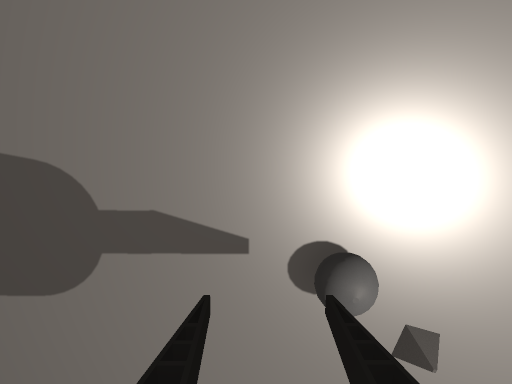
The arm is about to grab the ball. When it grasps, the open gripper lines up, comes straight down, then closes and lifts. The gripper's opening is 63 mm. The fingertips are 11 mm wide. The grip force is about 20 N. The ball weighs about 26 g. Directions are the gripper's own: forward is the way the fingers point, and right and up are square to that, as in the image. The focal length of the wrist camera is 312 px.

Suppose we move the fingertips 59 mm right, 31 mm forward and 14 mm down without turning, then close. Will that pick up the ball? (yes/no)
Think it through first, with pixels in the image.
Open fingertips: (306, 296) and (401, 296)
Their height above the table: 39 mm
Way in: clear.
The fingers overlap it by 5 mm from their tips.
They meet a corner or a slope.
That's too steep for friction to hold.
Answer: no
